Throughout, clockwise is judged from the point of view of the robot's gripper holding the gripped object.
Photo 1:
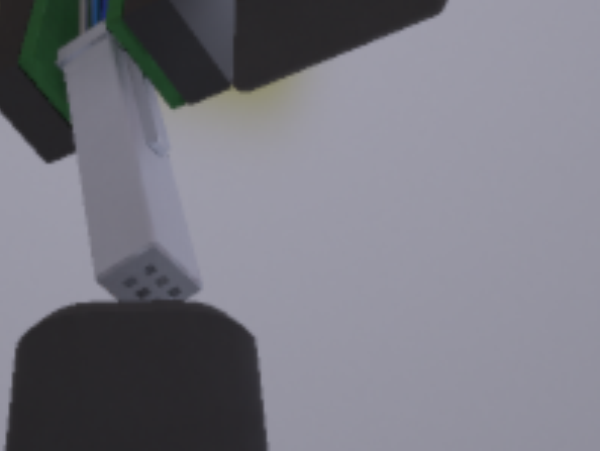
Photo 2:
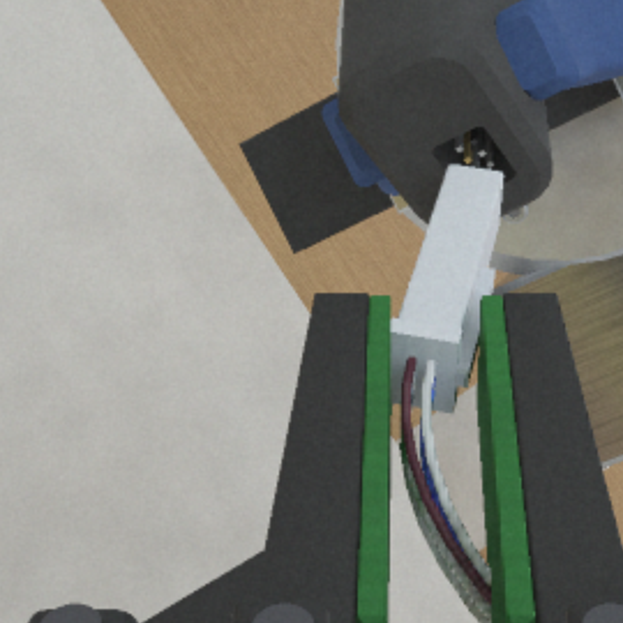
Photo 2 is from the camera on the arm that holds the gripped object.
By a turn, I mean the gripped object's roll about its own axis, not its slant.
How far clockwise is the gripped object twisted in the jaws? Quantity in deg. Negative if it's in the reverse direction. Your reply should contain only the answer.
2

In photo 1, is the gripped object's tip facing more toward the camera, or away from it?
toward

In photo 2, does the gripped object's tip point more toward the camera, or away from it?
away
